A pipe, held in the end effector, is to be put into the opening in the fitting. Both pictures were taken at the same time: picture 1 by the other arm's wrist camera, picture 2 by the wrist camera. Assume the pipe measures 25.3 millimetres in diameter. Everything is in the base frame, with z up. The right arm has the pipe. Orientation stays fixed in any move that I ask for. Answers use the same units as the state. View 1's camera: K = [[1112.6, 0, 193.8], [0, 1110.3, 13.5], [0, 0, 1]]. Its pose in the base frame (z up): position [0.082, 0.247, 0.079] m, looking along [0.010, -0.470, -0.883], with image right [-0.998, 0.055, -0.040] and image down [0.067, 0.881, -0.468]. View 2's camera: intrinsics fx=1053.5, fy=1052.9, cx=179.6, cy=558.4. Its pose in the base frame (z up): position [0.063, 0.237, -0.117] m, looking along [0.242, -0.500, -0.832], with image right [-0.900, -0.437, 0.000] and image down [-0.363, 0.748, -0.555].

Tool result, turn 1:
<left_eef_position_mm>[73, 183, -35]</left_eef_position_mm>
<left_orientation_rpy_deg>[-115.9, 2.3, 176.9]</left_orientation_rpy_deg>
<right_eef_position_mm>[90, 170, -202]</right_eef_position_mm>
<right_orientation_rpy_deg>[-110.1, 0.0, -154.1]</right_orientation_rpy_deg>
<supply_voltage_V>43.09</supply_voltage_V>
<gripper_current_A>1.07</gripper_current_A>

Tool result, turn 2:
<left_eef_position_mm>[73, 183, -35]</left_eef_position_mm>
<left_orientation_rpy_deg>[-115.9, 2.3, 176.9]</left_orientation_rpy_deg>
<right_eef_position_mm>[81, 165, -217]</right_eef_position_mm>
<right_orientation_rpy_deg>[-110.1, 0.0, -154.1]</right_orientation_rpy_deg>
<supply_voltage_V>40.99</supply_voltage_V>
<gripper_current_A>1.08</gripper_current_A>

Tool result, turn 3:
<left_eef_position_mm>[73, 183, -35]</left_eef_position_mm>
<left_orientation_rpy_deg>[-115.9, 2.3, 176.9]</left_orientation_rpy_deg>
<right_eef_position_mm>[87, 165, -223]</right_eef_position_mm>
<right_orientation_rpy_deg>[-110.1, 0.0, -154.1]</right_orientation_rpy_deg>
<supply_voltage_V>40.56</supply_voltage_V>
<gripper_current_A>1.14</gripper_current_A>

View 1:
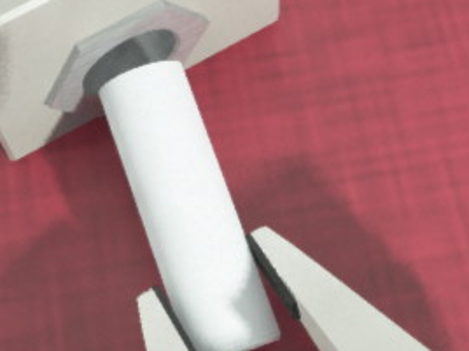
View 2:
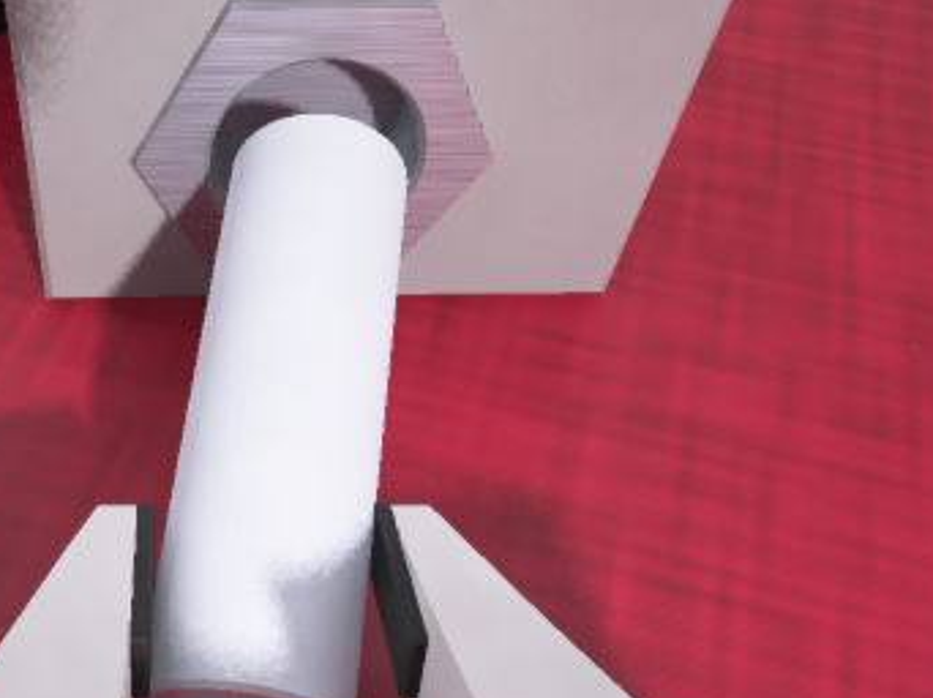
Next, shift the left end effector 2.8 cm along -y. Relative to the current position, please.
[0, -28, 0]
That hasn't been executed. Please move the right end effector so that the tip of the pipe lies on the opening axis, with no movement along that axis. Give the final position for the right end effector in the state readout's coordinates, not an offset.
[87, 165, -223]
